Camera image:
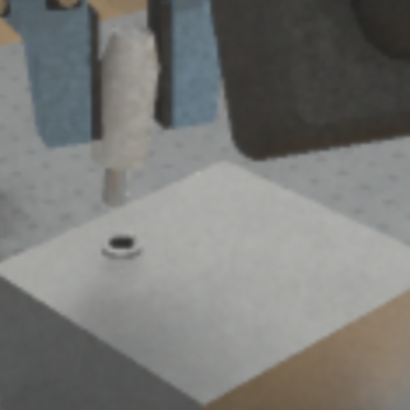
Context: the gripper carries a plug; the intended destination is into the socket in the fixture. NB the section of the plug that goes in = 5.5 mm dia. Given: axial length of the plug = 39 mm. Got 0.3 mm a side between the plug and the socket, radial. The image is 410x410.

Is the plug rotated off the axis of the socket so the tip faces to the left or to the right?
Left
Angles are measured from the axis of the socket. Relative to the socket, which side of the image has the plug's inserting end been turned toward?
Left
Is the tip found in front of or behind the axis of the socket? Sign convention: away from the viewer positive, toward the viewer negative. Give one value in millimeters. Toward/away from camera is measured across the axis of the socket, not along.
1
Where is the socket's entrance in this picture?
[121, 242]
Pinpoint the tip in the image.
[113, 203]
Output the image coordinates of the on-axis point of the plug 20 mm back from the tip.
[123, 119]
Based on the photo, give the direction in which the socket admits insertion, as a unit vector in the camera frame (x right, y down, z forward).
[0.06, 0.81, 0.58]
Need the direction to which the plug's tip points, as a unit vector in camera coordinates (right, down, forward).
[-0.04, 0.83, 0.55]
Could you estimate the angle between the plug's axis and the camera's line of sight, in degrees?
63°
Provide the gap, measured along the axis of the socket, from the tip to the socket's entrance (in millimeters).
10 mm
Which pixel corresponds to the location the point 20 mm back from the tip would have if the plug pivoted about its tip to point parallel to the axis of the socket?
[113, 120]
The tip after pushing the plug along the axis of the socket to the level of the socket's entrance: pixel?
[113, 241]
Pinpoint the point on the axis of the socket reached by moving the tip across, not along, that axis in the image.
[121, 204]
